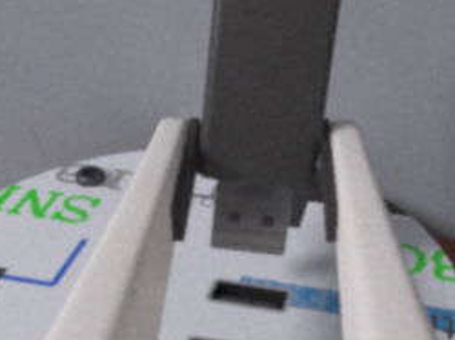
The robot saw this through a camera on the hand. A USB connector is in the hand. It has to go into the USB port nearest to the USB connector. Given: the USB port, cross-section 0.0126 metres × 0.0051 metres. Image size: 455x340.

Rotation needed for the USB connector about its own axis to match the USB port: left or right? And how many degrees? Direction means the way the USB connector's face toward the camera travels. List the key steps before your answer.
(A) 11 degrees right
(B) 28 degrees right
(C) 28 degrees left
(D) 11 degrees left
Across its tip, its midline runs from [210, 243] to [284, 251]
Matched to the USB port, that would run from [211, 240] to [283, 254]
So it's rolled about 11° right
=> D
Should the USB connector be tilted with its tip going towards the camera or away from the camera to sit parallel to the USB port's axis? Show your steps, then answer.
If it were straight, the USB connector would be seen about 54° from end-on
It's seen about 68° from end-on
Its back end leans 68 - 54 = 14° away from the camera, so its tip points towards the camera
=> away
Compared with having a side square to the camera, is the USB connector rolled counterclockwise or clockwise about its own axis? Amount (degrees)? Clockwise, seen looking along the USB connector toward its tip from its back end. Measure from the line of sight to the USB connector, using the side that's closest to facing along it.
counterclockwise, 1 degree
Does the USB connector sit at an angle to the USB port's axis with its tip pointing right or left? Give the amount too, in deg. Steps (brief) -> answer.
Tip at [247, 247]
30 mm back along its center line: [269, 63]
If it were straight, that would be at [250, 76]
The difference has a component of 19.4 px right
At about 6.87 px/mm, that's 19.4 / 6.87 = 2.8 mm
Its back end leans asin(2.8 / 30) = 5° that way, so its tip points left
=> left, 5 degrees
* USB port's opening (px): [249, 295]
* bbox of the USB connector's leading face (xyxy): [209, 238, 284, 256]
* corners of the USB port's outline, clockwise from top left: [217, 280], [289, 291], [282, 311], [209, 299]
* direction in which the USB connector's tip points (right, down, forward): [-0.14, 0.94, 0.31]
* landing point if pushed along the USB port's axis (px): [246, 297]
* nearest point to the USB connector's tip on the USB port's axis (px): [250, 244]
